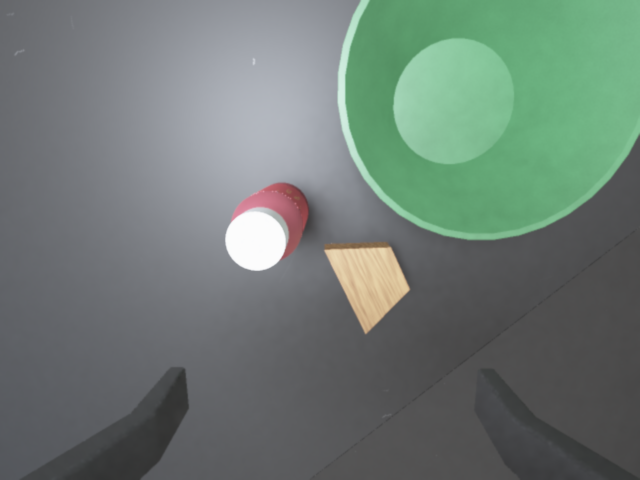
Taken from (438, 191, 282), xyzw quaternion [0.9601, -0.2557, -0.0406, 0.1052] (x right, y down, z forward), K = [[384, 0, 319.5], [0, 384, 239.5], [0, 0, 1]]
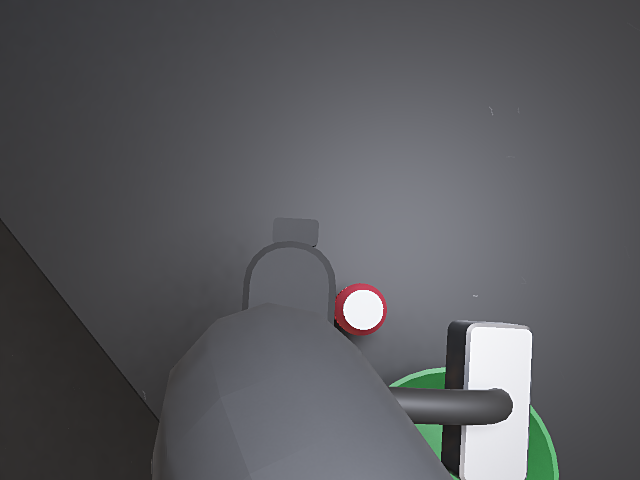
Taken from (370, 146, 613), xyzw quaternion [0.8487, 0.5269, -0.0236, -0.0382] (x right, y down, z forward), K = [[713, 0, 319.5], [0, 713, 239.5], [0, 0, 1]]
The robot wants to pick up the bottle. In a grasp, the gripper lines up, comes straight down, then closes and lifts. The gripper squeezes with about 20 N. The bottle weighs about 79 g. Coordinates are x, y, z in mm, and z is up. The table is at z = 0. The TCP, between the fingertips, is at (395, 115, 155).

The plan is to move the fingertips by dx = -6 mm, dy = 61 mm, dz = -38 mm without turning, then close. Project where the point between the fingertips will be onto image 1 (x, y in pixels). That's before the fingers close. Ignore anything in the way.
(250, 237)

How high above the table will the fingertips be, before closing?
117 mm

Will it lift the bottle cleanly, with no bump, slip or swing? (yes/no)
no
